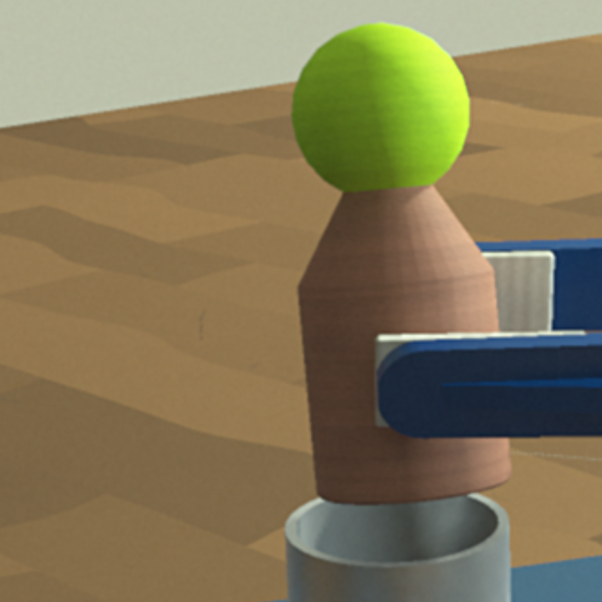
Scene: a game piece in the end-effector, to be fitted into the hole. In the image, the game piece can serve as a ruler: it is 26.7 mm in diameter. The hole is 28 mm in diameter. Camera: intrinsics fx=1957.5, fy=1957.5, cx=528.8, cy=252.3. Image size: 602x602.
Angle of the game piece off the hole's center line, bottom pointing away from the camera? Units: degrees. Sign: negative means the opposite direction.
-11
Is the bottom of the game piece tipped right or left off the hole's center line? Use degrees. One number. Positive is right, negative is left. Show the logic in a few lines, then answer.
Bottom at (414, 486)
50 mm back along its center line: (381, 121)
If it were straight, that would be at (405, 125)
The difference has a component of 24.5 px left
At about 7.54 px/mm, that's 24.5 / 7.54 = 3.2 mm
Its rear end leans asin(3.2 / 50) = 4° that way, so its bottom points right
Answer: +4
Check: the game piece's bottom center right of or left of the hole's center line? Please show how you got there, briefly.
Bottom at (414, 486), hole at (397, 523)
Gap along the axis ≈ 5.8 mm
Pushed straight in, it lands at (415, 526)
Its miss has a component of 18.1 px right
Scale that way ≈ 7.28 px/mm
Offset = 18.1 / 7.28 = 2.5 mm
Answer: Right
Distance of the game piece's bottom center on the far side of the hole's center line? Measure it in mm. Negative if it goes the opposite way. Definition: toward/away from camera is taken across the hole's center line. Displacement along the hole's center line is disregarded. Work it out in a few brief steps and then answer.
Bottom at (414, 486), hole at (397, 523)
Gap along the axis ≈ 5.8 mm
Pushed straight in, it lands at (415, 526)
Its miss has a component of 4.5 px towards the camera
Scale that way ≈ 2.7 px/mm
Offset = 4.5 / 2.7 = 1.7 mm
Answer: -1.7
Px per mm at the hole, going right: 7.3
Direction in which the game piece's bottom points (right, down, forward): [0.09, 1.00, 0.05]
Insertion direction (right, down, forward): [0.01, 0.97, 0.24]
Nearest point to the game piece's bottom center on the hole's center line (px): (396, 483)
